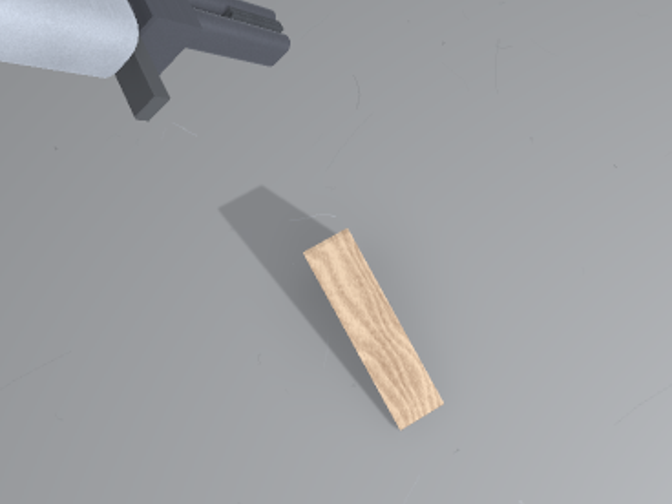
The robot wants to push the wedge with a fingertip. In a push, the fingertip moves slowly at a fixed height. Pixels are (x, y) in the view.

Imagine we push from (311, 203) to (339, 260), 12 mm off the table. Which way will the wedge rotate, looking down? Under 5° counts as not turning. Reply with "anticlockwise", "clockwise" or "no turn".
no turn
